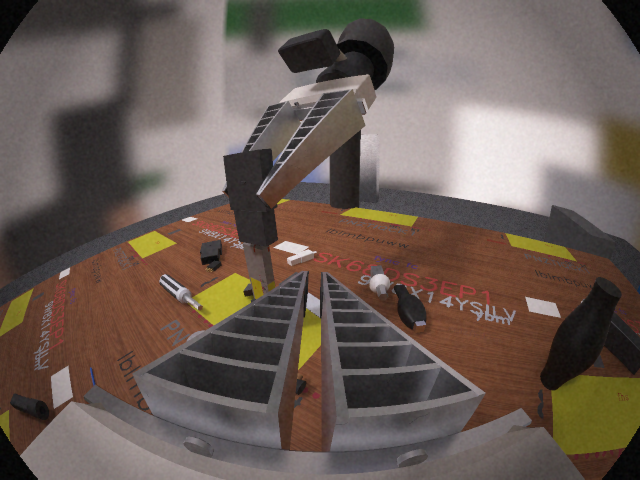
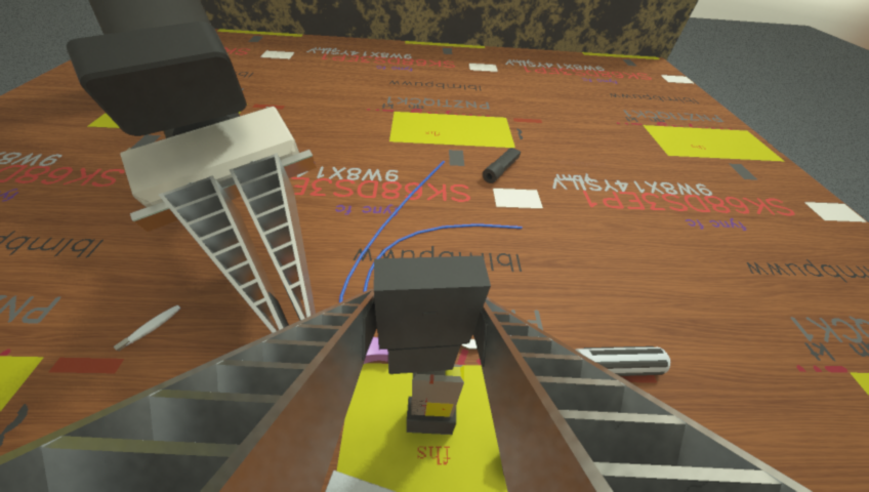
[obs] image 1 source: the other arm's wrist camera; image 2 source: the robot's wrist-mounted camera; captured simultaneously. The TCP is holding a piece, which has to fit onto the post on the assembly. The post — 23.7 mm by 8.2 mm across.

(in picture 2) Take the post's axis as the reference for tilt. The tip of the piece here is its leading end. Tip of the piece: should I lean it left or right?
Right.
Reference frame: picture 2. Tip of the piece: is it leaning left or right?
Left.
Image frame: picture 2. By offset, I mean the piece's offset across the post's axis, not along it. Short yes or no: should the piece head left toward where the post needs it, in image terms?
No
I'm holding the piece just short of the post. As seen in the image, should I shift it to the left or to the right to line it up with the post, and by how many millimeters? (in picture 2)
To the right, 9 mm
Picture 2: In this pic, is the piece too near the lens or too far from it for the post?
Too far
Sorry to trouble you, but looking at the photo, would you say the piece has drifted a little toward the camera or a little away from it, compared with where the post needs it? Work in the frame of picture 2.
away
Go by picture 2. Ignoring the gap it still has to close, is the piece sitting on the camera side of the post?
No
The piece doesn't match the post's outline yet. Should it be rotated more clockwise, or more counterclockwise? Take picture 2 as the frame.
It should be rotated more clockwise.
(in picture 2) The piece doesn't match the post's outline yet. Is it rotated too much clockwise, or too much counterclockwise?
It's rotated too much counterclockwise.
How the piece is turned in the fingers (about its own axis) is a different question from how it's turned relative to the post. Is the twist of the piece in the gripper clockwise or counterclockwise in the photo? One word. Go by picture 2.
counterclockwise
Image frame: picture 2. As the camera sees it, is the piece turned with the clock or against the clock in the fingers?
against
